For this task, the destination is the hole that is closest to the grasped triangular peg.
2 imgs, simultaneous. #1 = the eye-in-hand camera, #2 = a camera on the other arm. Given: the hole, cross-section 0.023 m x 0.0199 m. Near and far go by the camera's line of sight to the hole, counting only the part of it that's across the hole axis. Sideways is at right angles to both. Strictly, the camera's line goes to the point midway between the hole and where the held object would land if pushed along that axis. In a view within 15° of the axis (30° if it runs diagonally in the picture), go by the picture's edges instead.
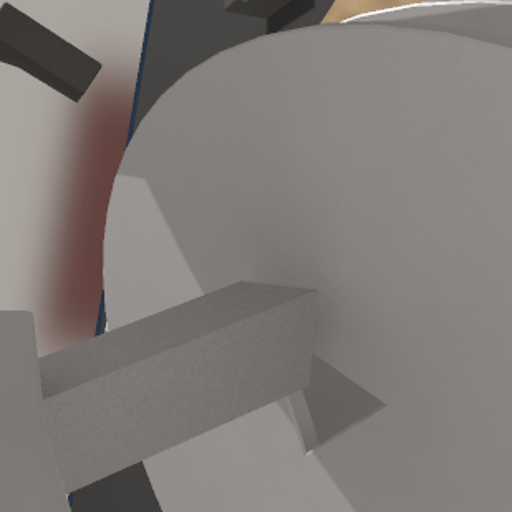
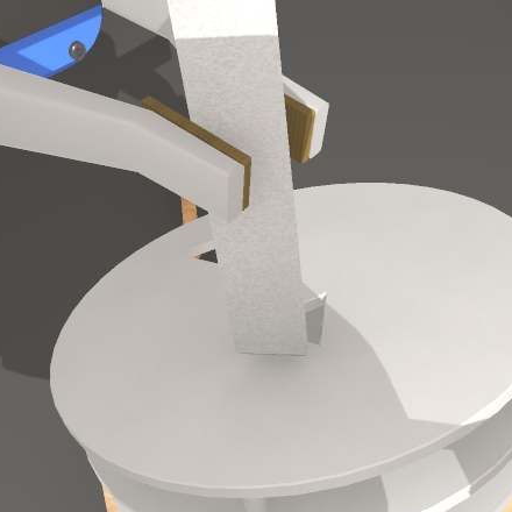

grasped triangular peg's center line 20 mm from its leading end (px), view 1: (184, 360)
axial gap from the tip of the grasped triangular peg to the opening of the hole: 2.2 mm
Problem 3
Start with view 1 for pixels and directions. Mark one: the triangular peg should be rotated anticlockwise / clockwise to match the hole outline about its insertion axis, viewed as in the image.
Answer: clockwise
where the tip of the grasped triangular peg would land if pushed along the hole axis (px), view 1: (303, 311)
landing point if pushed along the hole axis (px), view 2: (278, 351)
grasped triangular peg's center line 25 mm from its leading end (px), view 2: (264, 257)
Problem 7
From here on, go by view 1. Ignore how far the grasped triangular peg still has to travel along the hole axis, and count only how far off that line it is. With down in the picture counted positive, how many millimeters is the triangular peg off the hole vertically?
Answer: -10.9 mm
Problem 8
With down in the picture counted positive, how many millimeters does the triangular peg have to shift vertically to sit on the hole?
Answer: 10.9 mm
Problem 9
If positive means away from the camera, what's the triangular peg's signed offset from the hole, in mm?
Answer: -8.3 mm
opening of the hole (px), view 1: (312, 391)
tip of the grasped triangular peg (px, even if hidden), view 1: (293, 316)
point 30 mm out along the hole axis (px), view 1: (159, 464)
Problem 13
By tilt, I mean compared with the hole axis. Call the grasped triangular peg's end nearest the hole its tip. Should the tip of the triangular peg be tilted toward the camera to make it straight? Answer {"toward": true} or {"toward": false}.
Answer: {"toward": false}
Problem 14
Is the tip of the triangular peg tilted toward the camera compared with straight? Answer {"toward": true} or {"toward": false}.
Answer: {"toward": true}
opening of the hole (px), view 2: (298, 319)
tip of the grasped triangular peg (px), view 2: (276, 344)
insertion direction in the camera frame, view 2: [0.19, 0.77, 0.61]
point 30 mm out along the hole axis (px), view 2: (275, 220)
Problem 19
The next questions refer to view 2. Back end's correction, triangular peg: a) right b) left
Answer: b
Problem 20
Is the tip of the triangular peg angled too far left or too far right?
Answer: Too far left
